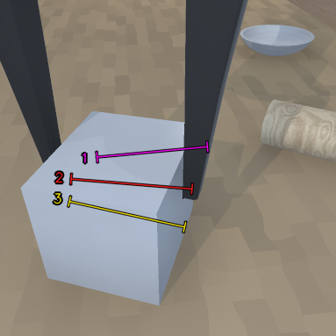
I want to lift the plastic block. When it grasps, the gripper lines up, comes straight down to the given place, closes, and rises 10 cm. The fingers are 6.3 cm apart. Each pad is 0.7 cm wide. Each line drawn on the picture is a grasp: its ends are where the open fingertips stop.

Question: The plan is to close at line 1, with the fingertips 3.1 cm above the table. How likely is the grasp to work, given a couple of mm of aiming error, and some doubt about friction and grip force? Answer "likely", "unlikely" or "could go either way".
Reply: unlikely
